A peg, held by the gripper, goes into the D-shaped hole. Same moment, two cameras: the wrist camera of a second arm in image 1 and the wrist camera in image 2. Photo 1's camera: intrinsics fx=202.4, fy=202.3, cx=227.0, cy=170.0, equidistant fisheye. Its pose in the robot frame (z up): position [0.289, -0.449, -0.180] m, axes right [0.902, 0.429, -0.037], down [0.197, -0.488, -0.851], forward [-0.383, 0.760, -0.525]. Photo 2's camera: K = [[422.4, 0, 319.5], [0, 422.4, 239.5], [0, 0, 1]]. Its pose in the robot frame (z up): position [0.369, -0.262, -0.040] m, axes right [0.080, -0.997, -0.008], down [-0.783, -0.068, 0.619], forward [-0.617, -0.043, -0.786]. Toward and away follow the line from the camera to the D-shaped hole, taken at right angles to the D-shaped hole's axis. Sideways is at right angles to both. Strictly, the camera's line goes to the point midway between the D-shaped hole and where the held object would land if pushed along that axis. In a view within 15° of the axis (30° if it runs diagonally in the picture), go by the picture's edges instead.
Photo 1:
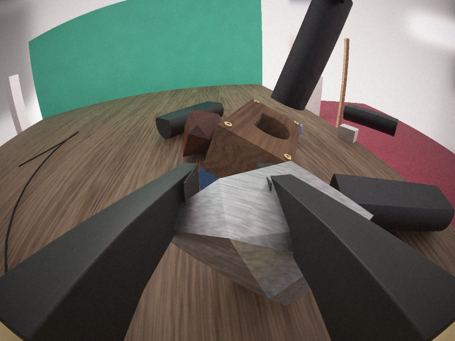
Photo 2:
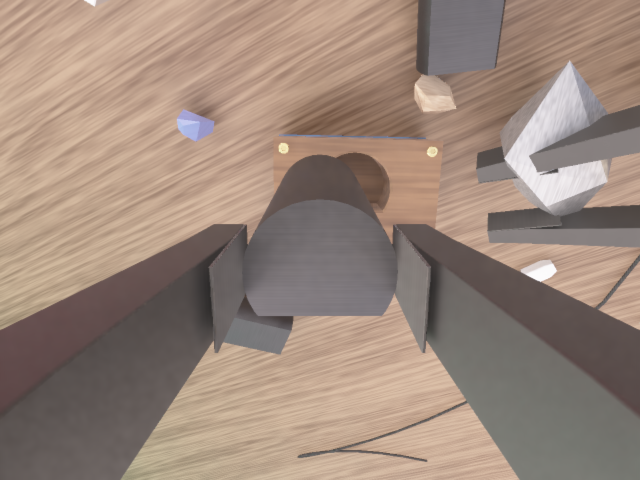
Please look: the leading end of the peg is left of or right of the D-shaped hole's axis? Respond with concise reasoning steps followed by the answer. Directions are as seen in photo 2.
Leading end at (319, 195), D-shaped hole at (354, 189)
Gap along the axis ≈ 21.2 mm
Pushed straight in, it lands at (319, 188)
Its miss has a component of 34.3 px left
Scale that way ≈ 1.86 px/mm
Offset = 34.3 / 1.86 = 18.4 mm
Answer: left

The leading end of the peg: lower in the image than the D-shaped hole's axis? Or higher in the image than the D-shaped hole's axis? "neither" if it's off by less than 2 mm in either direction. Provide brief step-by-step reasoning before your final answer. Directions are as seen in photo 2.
Leading end at (319, 195), D-shaped hole at (354, 189)
Gap along the axis ≈ 21.2 mm
Pushed straight in, it lands at (319, 188)
Its miss has a component of 1.0 px up in the image
Scale that way ≈ 1.85 px/mm
Offset = 1.0 / 1.85 = 0.5 mm
Answer: neither

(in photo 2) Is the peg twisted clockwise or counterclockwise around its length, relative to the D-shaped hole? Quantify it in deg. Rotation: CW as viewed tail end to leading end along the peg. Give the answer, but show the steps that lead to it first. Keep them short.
Across its leading end, its midline runs from (280, 195) to (359, 194)
Matched to the D-shaped hole, that would run from (280, 194) to (359, 195)
So it's rolled about 1° counterclockwise
Answer: counterclockwise, 1 deg

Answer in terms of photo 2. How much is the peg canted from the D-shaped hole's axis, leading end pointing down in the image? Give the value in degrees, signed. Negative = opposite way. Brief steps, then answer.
Leading end at (319, 195)
50 mm back along its center line: (319, 220)
If it were straight, that would be at (319, 215)
The difference has a component of 5.1 px down in the image
At about 2.6 px/mm, that's 5.1 / 2.6 = 2.0 mm
Its tail end leans asin(2.0 / 50) = 2° that way, so its leading end points up in the image
Answer: -2
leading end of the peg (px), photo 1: (284, 99)
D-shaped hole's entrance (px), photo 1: (270, 124)
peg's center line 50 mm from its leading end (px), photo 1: (307, 49)
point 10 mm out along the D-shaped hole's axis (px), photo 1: (275, 114)
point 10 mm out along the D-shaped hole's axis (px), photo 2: (355, 192)
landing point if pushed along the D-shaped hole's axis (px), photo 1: (274, 118)

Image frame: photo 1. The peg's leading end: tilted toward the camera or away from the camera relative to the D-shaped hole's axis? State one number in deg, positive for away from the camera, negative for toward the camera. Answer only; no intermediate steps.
0
